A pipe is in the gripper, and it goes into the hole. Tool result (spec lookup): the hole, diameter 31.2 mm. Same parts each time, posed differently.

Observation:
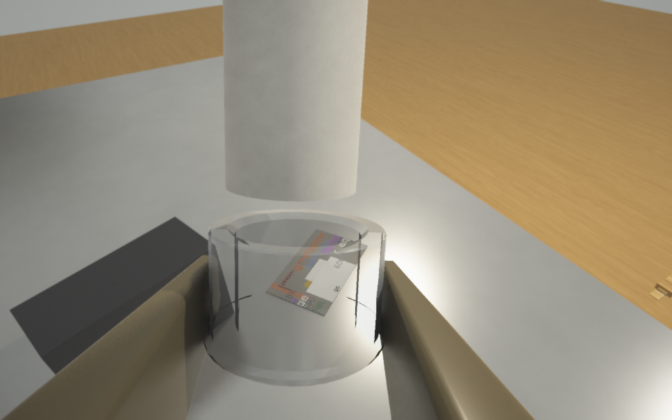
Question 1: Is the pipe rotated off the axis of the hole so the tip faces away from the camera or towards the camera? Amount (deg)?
2 deg away

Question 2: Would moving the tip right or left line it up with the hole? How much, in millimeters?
2.0 mm right
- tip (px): (291, 187)
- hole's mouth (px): (299, 226)
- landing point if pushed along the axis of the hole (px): (290, 227)

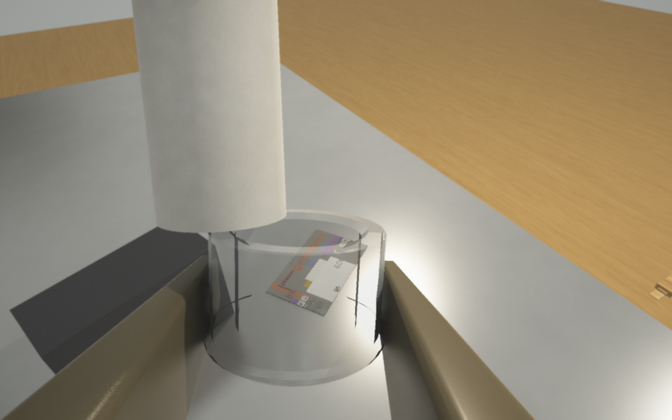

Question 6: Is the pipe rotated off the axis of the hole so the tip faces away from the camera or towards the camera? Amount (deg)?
1 deg towards

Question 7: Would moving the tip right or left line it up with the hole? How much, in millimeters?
18.4 mm right
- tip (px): (223, 216)
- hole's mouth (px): (299, 226)
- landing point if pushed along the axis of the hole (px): (223, 223)

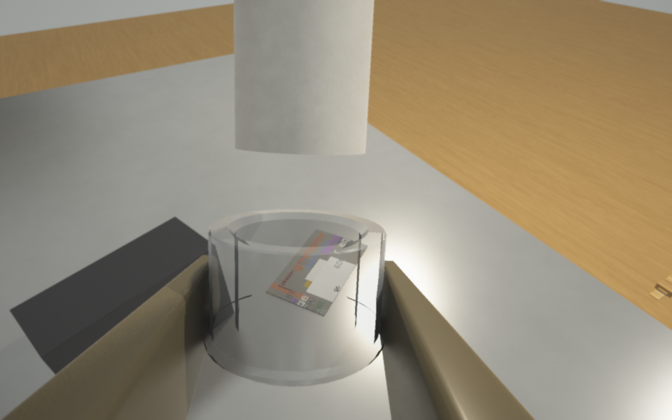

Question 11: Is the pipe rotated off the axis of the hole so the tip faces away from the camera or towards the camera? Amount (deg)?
0 deg

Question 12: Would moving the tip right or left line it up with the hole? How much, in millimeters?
0.0 mm
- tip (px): (301, 149)
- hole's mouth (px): (299, 226)
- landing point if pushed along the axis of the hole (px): (299, 226)

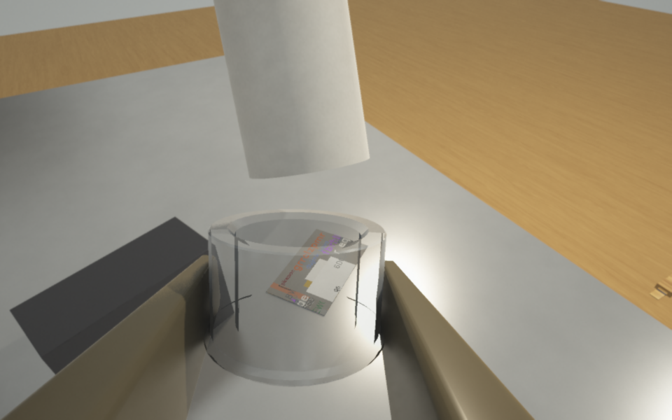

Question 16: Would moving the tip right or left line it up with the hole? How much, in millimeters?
2.3 mm left
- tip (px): (309, 166)
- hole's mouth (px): (299, 226)
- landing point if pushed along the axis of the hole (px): (308, 221)

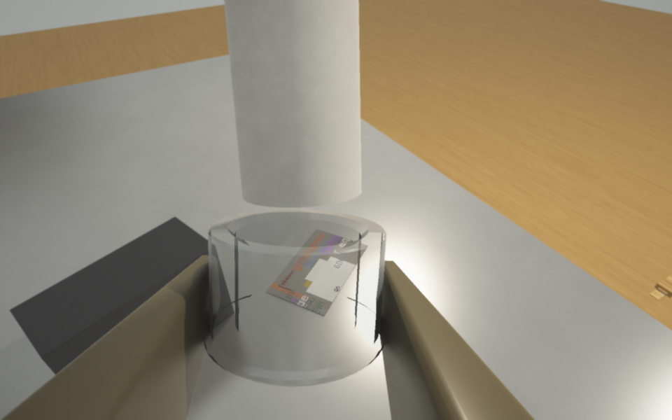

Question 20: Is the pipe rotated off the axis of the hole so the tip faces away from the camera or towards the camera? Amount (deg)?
3 deg away

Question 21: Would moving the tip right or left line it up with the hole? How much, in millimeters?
0.7 mm left
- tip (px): (302, 192)
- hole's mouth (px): (299, 226)
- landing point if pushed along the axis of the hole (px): (301, 220)

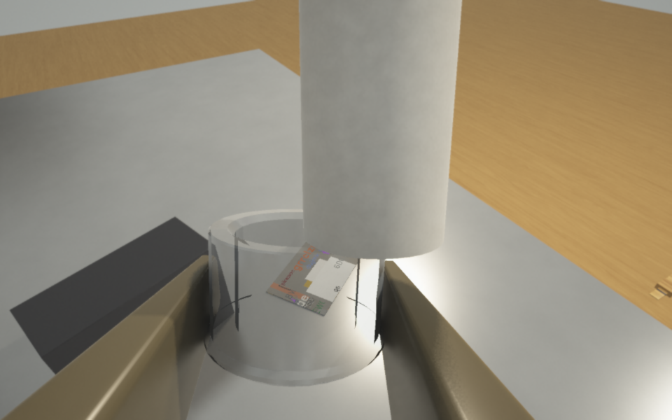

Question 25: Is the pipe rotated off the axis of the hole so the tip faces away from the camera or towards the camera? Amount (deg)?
3 deg away

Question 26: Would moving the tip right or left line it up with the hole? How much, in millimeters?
17.3 mm left
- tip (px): (372, 233)
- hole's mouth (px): (299, 226)
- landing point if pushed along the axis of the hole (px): (372, 241)

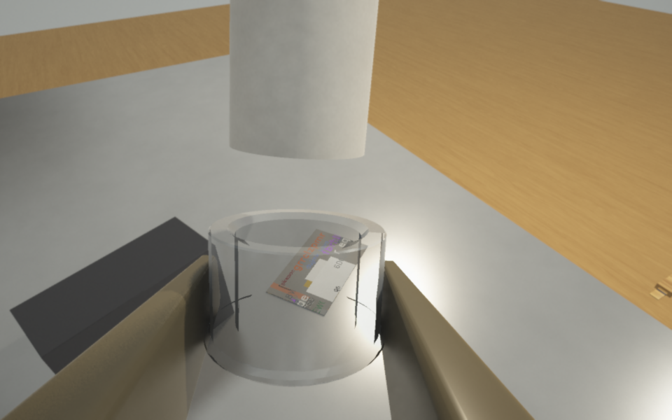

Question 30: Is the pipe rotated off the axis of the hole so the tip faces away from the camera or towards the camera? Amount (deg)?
4 deg away

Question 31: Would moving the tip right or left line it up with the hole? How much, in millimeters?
0.7 mm right
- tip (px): (297, 148)
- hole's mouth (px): (299, 226)
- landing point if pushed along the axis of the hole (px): (296, 229)

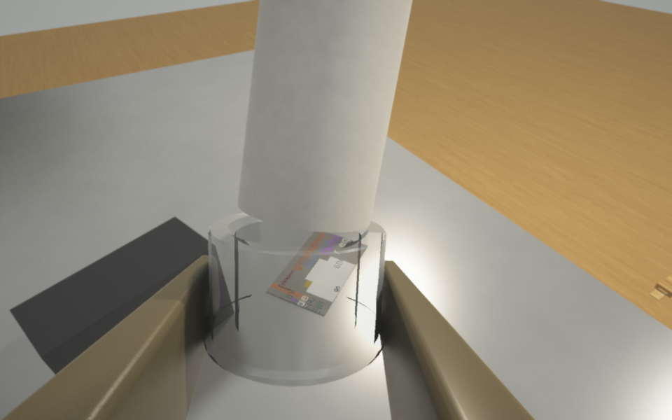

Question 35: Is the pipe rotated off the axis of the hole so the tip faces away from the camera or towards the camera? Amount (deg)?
2 deg away

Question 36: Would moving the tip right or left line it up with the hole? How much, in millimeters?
1.3 mm left
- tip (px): (304, 211)
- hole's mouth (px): (299, 226)
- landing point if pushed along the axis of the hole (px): (304, 232)
